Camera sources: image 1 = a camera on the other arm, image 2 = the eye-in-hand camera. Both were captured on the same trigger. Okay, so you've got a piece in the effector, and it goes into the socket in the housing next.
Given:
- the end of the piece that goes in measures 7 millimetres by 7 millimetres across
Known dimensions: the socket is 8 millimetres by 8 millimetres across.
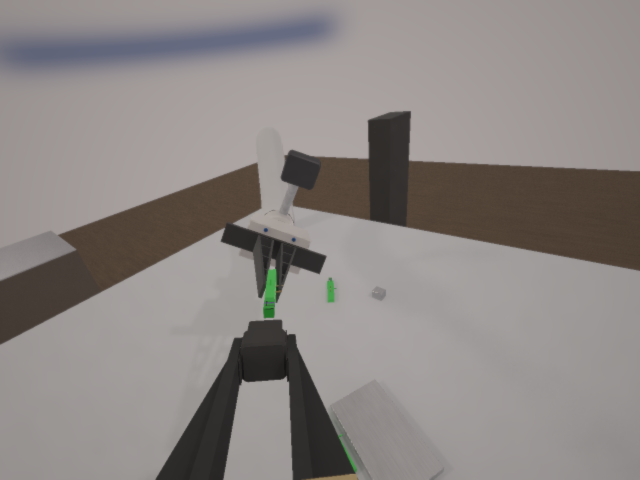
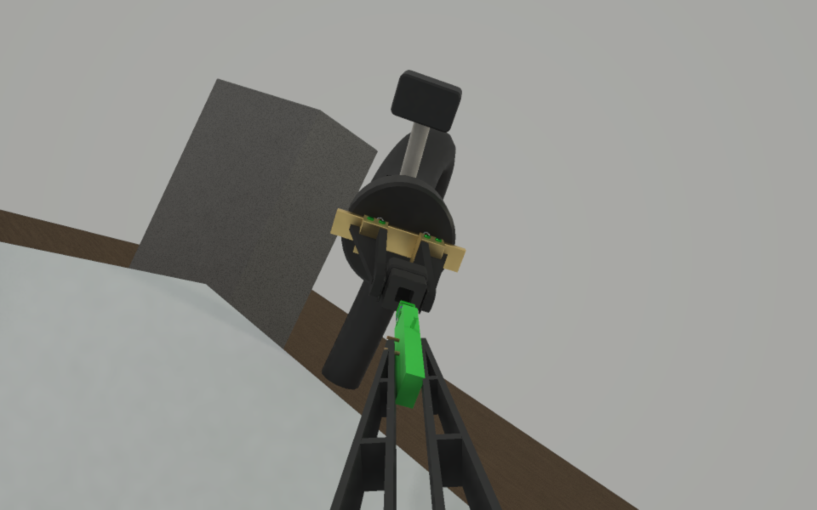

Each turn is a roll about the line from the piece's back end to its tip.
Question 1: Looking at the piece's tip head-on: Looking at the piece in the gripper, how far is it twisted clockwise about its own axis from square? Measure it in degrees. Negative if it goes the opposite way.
-21
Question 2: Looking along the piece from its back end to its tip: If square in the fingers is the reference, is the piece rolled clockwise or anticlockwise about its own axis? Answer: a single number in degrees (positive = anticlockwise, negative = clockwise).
-21
